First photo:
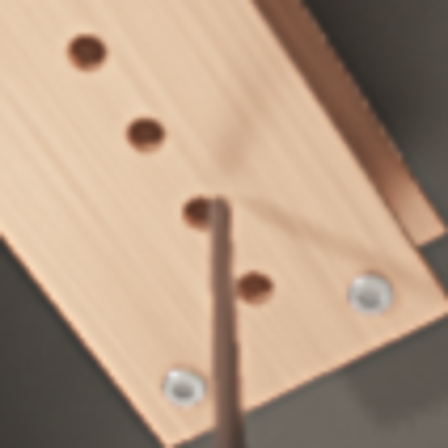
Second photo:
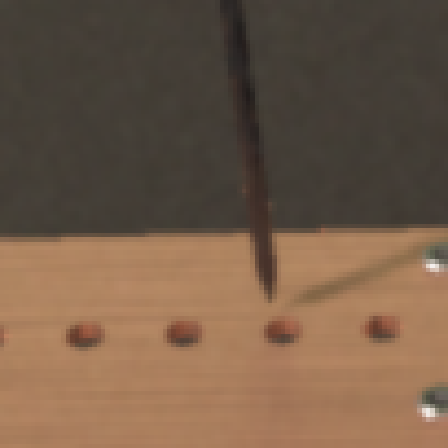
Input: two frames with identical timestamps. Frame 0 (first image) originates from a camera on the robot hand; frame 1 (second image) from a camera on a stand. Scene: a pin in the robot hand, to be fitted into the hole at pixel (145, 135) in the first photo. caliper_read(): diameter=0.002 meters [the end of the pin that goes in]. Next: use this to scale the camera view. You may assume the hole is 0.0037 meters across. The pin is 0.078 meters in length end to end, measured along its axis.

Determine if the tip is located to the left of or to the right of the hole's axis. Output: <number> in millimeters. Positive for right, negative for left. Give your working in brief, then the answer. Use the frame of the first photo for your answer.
Tip at (219, 195), hole at (145, 135)
Gap along the axis ≈ 1.1 mm
Pushed straight in, it lands at (220, 189)
Its miss has a component of 84.2 px right
Scale that way ≈ 11.34 px/mm
Offset = 84.2 / 11.34 = 7.4 mm
Answer: +7.4
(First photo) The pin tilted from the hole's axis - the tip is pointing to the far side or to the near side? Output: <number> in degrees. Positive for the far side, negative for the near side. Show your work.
If it were straight, the pin would be seen about 28° from end-on
It's seen about 21° from end-on
Its back end leans 28 - 21 = 7° to the near side, so its tip points to the far side
Answer: +7
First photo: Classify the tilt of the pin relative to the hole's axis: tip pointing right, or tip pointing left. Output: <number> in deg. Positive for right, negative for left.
-4
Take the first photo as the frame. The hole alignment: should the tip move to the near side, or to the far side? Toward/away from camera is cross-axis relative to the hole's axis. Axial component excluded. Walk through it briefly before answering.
The first photo: tip at (219, 195), hole at (145, 135)
The second photo: tip at (270, 301), hole at (184, 333)
Let g be the gap along the axis, d the offset away from the first photo's camera, and s the offset to the right in the first photo
s ≈ 7.4 mm
In the first photo it looks 3.4 mm out along the axis: 0.45 g + 0.89 d - 0.05 s = 3.4
In the second photo it looks 1.8 mm out along the axis: 0.78 g - 0.5 d + 0.38 s = 1.8
Solving: g = 1.1 mm, d = 3.7 mm
Answer: Near side
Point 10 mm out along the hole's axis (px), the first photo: (131, 187)
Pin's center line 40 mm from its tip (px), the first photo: (228, 411)
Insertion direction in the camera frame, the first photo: [0.06, -0.46, 0.89]
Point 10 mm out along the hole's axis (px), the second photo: (174, 245)
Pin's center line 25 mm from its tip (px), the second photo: (237, 56)
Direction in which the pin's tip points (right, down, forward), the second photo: [0.10, 0.93, 0.37]
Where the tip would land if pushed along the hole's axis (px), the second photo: (271, 311)
